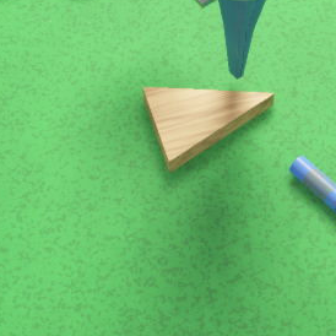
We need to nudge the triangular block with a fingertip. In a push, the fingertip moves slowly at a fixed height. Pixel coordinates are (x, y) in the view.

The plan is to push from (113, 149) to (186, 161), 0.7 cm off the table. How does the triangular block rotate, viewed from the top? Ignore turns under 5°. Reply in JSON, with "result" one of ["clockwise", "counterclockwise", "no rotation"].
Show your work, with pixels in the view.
In the view, it goes mostly right.
The center of mass is at (195, 118).
The push's line passes below the center of mass.
Pushing right, below the center of mass, turns it counterclockwise.
Answer: {"result": "counterclockwise"}
